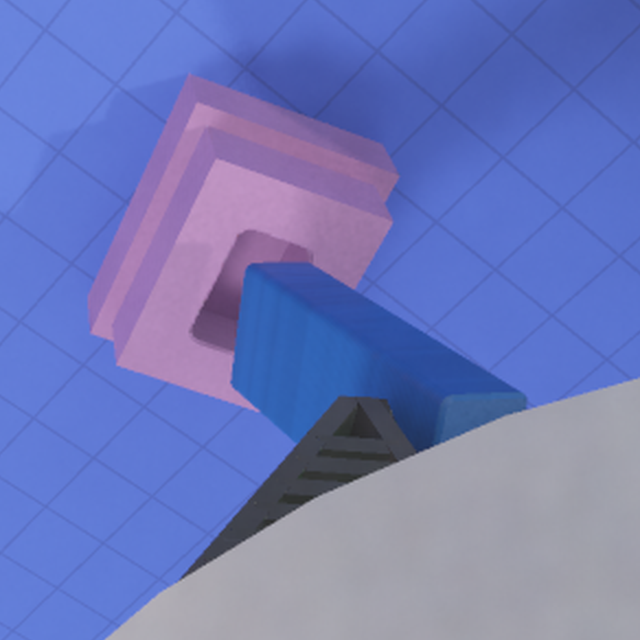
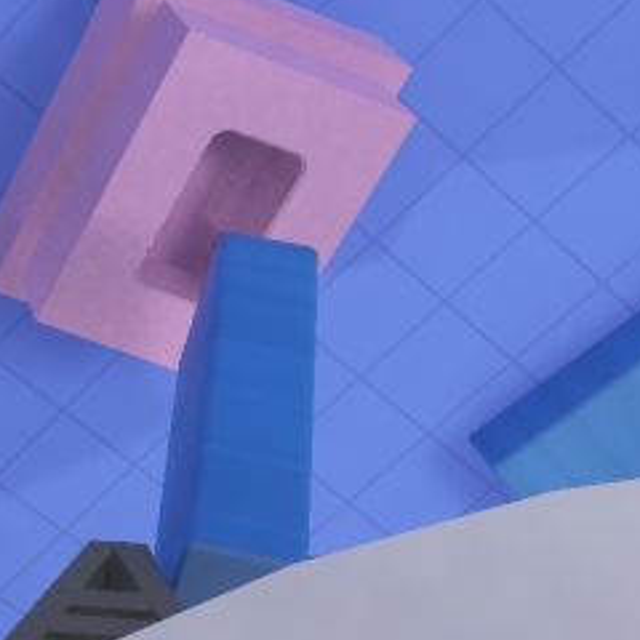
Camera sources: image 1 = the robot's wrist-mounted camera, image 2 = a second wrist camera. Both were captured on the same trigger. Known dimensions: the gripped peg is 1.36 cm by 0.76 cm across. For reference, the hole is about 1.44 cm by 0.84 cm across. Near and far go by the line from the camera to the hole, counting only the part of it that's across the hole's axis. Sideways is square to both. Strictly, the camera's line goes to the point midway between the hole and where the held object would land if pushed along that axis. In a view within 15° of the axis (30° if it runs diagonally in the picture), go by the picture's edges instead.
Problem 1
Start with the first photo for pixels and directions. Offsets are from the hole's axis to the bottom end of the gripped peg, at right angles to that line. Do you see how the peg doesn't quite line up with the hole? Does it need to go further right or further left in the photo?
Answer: It needs to go further left.

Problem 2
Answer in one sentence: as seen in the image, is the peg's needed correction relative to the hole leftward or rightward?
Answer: Its needed correction is leftward.

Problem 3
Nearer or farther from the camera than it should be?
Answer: nearer

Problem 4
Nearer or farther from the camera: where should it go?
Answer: farther

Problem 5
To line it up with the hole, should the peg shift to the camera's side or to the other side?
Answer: the other side

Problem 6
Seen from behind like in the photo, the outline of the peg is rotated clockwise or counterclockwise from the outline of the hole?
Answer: counterclockwise

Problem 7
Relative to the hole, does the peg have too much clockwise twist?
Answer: No.

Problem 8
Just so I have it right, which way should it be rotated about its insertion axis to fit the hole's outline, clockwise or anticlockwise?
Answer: Clockwise

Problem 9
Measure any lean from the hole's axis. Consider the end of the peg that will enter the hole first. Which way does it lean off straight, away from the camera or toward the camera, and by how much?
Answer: Away from the camera, 4°

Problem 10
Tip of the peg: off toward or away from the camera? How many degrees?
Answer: Away, 4°

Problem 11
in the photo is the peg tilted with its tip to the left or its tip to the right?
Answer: left

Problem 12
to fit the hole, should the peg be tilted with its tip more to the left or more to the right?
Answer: right

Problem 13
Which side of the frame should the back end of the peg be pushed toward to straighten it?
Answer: Left
